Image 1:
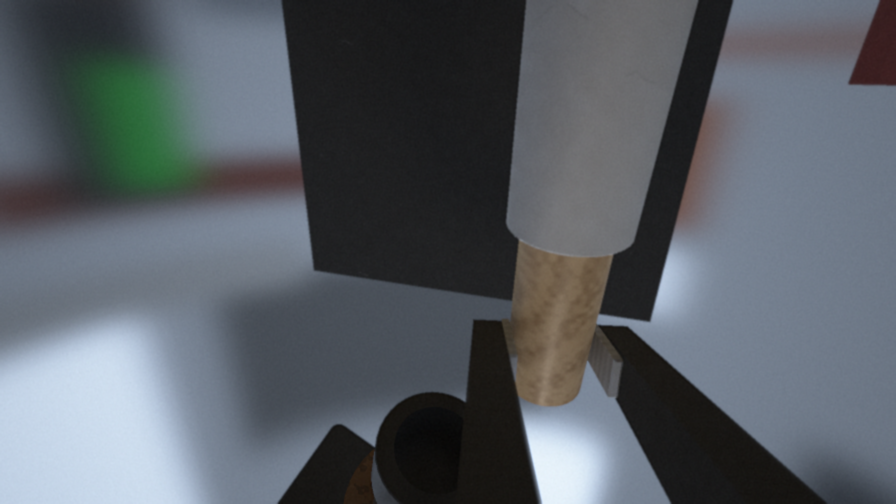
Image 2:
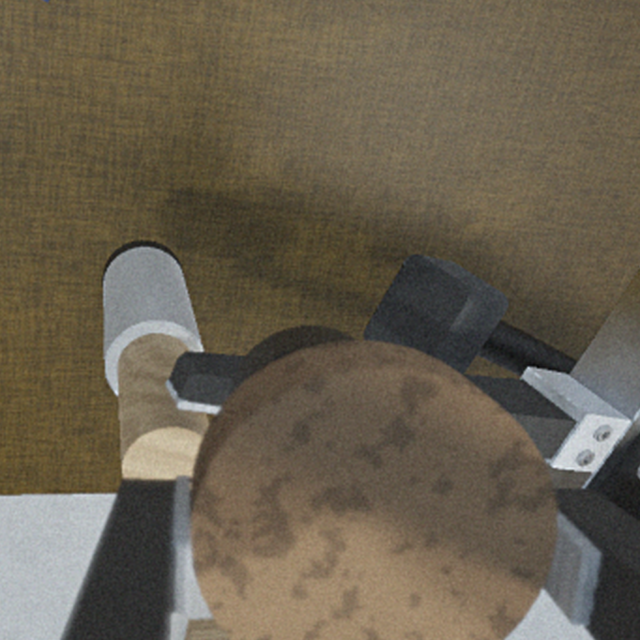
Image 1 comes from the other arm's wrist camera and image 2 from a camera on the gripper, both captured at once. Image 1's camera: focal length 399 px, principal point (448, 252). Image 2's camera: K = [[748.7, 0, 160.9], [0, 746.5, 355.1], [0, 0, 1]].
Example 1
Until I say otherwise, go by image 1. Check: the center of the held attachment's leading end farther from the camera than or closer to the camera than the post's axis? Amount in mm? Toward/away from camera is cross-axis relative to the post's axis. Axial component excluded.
closer, 19.9 mm

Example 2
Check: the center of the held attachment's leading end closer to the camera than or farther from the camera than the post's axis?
closer

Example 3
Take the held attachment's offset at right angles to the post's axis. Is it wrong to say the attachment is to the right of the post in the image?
Yes

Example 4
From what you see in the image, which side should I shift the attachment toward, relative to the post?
The right

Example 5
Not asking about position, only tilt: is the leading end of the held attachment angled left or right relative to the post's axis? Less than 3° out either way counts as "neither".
right

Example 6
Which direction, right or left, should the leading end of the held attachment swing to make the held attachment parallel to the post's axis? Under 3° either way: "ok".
left

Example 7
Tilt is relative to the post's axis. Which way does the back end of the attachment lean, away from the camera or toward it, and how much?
Away from the camera, 9 degrees.

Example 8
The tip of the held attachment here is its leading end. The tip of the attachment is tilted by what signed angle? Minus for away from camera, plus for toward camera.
+9°

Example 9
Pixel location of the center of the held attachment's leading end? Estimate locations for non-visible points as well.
(436, 447)

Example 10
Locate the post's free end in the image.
(542, 376)

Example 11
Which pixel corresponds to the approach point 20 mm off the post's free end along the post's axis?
(533, 427)

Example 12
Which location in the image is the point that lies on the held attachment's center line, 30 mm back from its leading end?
(420, 494)

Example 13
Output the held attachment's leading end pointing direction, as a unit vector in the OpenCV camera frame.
[0.17, -0.75, -0.63]

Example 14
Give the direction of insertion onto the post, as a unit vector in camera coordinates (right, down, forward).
[0.01, -0.88, -0.48]

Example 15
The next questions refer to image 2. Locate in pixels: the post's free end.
(170, 467)

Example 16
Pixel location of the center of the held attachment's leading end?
(307, 400)

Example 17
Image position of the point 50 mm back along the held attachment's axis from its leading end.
(367, 532)

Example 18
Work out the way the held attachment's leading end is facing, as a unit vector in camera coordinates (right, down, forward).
[0.04, -0.26, 0.96]

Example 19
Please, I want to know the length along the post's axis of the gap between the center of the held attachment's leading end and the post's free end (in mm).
7.1 mm

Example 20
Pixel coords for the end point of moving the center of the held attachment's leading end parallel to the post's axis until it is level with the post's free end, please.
(297, 381)

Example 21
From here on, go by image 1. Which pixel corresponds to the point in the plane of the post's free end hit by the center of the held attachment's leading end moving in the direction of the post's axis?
(436, 426)

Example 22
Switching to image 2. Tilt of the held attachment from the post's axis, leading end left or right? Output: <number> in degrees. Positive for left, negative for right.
-3

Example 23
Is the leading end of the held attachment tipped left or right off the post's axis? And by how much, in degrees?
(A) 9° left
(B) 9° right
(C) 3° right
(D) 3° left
C

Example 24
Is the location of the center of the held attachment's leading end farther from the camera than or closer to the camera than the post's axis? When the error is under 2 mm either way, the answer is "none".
closer

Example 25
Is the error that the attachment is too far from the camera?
No
